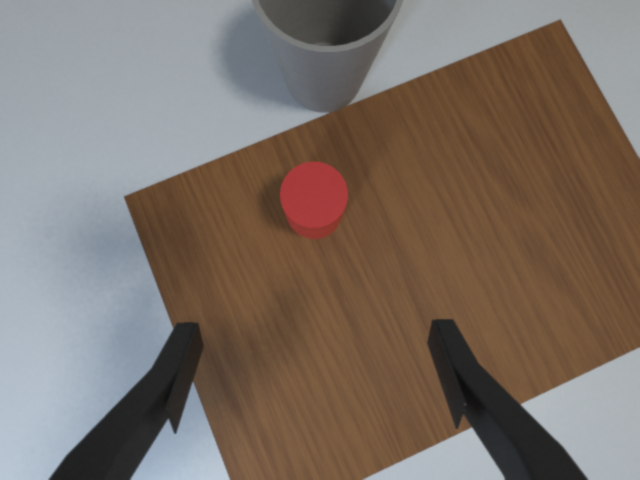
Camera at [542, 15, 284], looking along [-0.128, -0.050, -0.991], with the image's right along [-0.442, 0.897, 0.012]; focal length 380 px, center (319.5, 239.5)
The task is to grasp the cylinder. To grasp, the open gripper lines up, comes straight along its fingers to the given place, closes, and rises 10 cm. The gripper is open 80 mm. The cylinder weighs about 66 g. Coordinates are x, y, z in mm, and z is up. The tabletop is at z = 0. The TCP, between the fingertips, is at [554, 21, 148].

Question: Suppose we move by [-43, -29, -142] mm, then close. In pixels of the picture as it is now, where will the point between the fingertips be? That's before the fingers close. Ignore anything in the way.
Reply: [306, 241]

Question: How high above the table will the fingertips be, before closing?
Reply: 6 mm

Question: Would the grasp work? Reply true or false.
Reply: false
